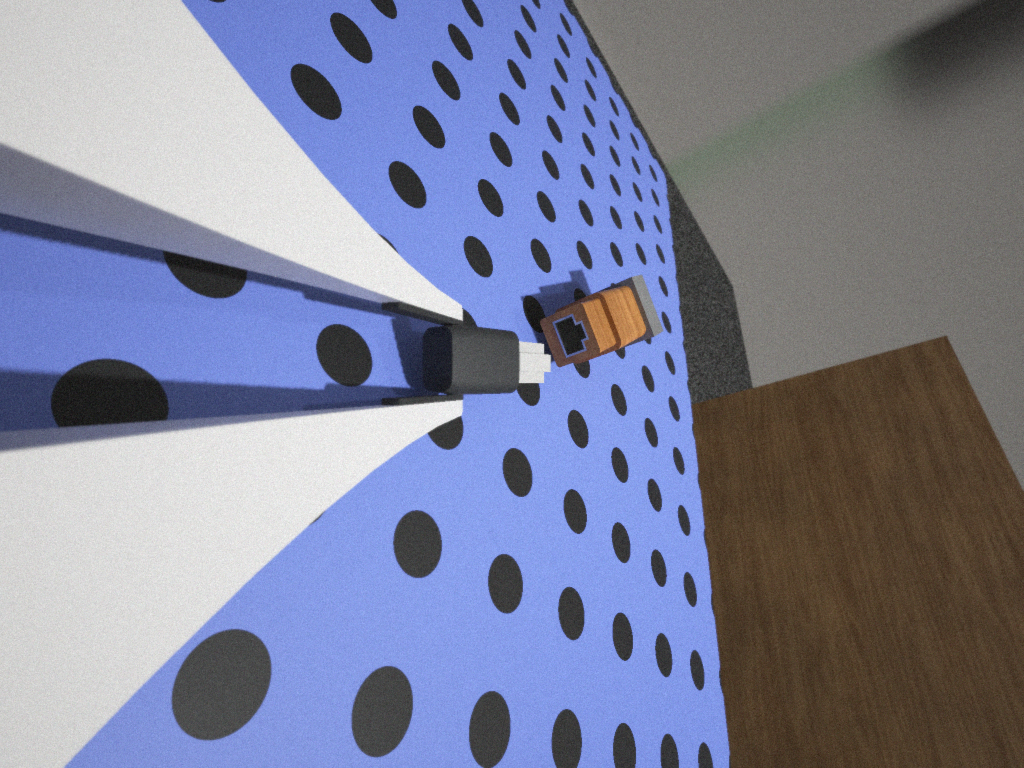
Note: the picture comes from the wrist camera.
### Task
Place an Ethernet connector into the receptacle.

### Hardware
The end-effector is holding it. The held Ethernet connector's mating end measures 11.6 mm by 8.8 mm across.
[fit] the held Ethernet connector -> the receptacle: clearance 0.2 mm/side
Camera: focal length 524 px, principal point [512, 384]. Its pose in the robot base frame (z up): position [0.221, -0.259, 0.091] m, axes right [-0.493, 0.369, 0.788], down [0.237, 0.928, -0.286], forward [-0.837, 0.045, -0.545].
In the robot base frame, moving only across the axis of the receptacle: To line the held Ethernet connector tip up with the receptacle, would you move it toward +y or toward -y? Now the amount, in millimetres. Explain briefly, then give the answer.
Move toward the bottom of the picture ≈ -3.9 mm, along [0.00, 1.00, 0.03]
Move further from the camera ≈ -0.7 mm, along [0.00, 0.03, -1.00]
y: -3.9 × 1.0 + -0.7 × 0.03 = -3.9 mm
=> -y, 3.9 mm
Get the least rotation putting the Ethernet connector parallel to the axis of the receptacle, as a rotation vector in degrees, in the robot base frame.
[0, -3, 15]
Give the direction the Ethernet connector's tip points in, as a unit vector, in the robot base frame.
[-0.96, 0.26, 0.06]
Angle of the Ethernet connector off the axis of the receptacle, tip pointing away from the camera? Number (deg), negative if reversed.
-3
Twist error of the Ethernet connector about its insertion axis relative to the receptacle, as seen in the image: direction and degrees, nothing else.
clockwise 16°
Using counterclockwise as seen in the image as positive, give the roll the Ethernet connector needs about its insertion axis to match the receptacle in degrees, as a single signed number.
16
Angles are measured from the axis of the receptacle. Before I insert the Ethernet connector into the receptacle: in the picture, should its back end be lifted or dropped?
Dropped
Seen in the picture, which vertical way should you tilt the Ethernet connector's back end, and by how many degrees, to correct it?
Down, 15°
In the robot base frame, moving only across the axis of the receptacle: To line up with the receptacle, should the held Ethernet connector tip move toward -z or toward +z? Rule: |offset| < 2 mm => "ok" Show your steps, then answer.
Move toward the bottom of the picture ≈ -3.9 mm, along [0.00, 1.00, 0.03]
Move further from the camera ≈ -0.7 mm, along [0.00, 0.03, -1.00]
z: -3.9 × 0.03 + -0.7 × -1.0 = 0.6 mm
=> ok
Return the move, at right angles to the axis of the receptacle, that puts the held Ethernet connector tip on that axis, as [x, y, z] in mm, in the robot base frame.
[0.0, -4.0, 0.6]
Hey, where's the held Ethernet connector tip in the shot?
[535, 363]
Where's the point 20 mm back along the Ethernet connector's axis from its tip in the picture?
[492, 361]
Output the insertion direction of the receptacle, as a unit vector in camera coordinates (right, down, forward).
[0.49, -0.24, 0.84]
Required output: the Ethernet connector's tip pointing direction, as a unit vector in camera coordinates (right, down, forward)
[0.62, 0.00, 0.79]
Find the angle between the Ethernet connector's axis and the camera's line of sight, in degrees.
36°
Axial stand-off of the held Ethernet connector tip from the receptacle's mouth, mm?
27.8 mm
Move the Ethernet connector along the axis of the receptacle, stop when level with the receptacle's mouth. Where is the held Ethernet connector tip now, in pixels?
[572, 347]
